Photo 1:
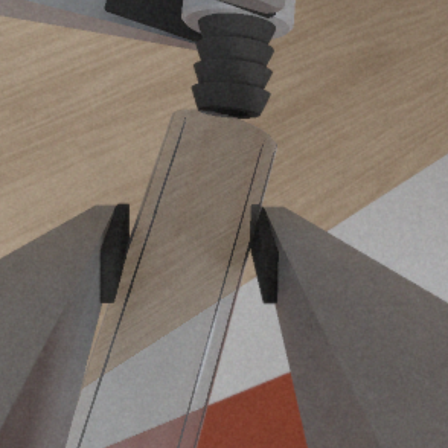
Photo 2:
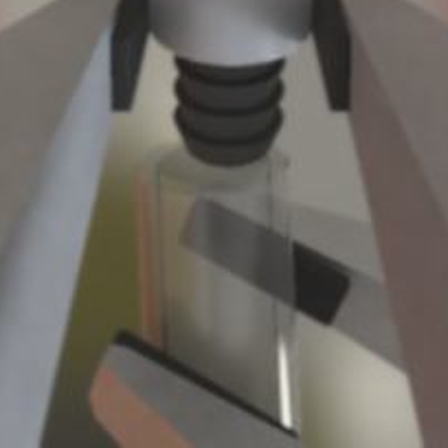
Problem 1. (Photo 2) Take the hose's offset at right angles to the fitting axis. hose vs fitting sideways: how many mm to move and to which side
1.7 mm, right
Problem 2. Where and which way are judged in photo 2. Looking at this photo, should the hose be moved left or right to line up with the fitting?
It should be moved right.
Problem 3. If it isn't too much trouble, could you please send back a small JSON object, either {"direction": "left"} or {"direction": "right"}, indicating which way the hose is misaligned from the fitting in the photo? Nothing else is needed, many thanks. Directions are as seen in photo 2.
{"direction": "left"}
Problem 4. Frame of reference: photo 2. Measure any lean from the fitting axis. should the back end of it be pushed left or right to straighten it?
left
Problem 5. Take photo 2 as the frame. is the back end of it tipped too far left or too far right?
right
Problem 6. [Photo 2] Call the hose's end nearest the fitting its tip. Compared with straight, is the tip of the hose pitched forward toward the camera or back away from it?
The tip is pitched back away from the camera.
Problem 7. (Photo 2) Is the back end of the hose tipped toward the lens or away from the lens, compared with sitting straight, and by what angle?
Toward the lens, 13°
